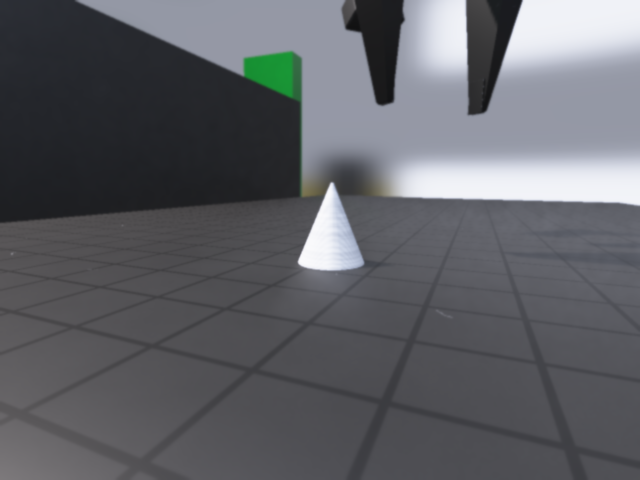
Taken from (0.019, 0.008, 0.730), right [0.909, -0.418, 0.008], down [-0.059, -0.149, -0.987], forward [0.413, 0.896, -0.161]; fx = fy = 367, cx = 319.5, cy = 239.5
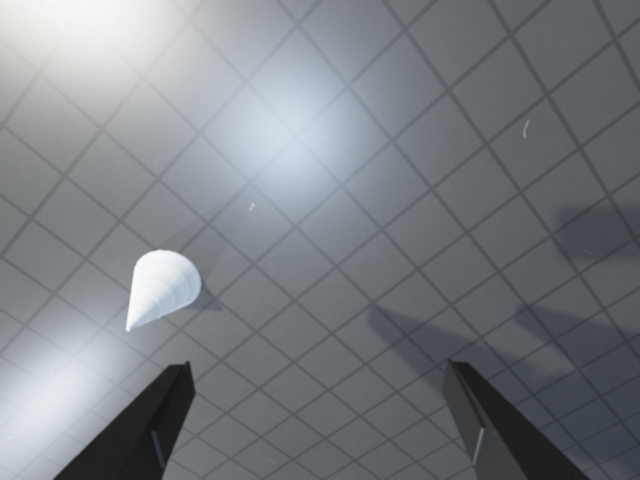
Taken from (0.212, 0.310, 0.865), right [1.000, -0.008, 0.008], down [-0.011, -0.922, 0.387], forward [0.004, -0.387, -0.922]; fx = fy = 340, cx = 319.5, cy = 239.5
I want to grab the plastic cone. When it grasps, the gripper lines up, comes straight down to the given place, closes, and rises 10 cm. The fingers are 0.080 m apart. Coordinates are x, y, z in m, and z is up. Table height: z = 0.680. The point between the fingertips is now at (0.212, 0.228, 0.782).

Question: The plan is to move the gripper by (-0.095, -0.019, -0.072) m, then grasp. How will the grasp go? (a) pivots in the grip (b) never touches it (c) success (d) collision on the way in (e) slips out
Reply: c
